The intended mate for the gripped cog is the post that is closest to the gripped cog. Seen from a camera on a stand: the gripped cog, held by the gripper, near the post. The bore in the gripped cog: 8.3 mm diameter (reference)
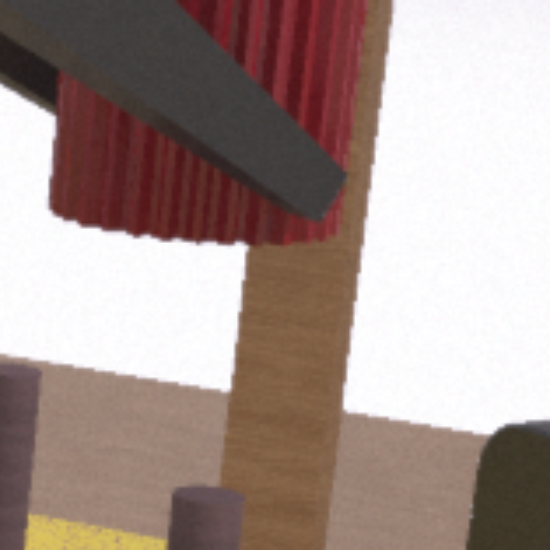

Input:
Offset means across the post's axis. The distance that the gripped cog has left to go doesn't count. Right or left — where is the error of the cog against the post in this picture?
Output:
Left
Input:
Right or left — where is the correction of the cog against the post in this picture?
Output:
Right
